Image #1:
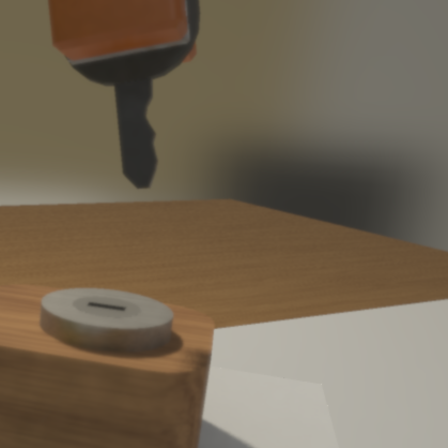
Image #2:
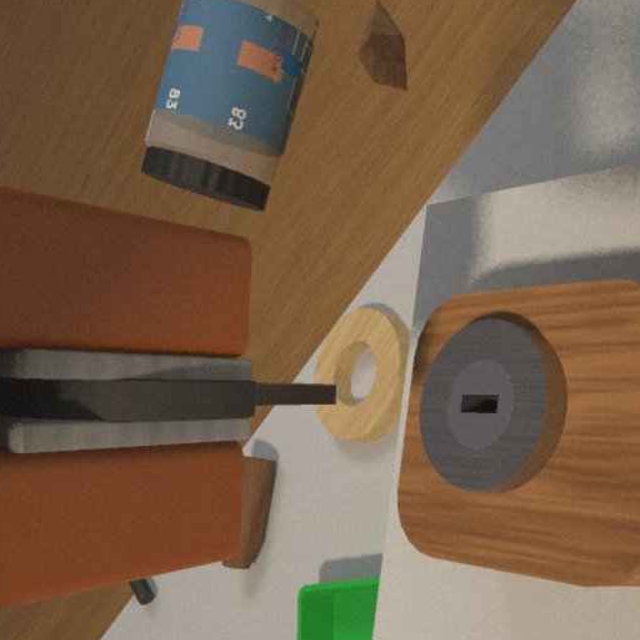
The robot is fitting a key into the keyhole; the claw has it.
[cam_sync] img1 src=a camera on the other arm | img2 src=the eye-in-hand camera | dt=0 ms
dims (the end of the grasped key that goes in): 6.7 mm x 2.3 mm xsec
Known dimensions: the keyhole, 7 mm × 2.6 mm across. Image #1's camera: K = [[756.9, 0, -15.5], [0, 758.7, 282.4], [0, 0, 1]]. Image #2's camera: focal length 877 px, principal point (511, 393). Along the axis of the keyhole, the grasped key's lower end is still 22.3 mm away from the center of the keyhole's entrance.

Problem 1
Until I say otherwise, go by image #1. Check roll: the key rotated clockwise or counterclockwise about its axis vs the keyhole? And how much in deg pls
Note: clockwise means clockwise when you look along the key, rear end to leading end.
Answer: 2° clockwise

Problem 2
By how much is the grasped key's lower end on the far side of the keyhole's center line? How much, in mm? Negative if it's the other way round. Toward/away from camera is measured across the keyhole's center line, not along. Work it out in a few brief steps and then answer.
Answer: Image #1: leading end at (144, 188), keyhole at (106, 306)
Image #2: leading end at (330, 393), keyhole at (479, 403)
Let g be the gap along the axis, d the offset away from image #1's camera, and s the offset to the right in image #1
s ≈ 4.4 mm
In image #1 it looks 21.8 mm out along the axis: 0.96 g + 0.29 d = 21.8
In image #2 it looks 2.7 mm across the axis (down is positive): 0.97 d + 0.25 s = 2.7
Solving: g = 22.2 mm, d = 1.6 mm
Answer: 1.6

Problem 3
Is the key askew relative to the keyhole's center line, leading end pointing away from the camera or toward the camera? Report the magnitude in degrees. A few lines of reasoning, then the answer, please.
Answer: If it were straight, the key would be seen about 82° from end-on
It's seen about 92° from end-on
Its rear end leans 92 - 82 = 10° away from the camera, so its leading end points toward the camera
Answer: 10° toward

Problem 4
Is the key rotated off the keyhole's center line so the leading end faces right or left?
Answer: Right

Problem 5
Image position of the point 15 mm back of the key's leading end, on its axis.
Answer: (135, 104)

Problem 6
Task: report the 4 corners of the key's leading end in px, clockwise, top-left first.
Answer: (137, 189), (148, 187), (150, 187), (139, 189)

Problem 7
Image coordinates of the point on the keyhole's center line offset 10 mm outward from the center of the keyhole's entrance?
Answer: (112, 254)

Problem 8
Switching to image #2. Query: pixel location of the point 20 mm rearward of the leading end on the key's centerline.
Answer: (204, 393)

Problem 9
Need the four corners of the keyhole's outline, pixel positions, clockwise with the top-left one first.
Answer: (462, 394), (498, 394), (496, 413), (460, 412)

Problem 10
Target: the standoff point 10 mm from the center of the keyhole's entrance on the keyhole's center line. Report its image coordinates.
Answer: (427, 392)

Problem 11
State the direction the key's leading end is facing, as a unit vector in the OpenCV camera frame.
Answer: [0.48, 0.00, 0.88]

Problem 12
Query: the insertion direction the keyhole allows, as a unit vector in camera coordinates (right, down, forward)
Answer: [0.65, 0.16, 0.74]

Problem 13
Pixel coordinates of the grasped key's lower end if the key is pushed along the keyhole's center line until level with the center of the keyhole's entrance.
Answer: (456, 417)

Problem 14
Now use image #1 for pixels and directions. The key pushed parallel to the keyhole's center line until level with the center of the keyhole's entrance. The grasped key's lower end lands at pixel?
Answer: (130, 306)
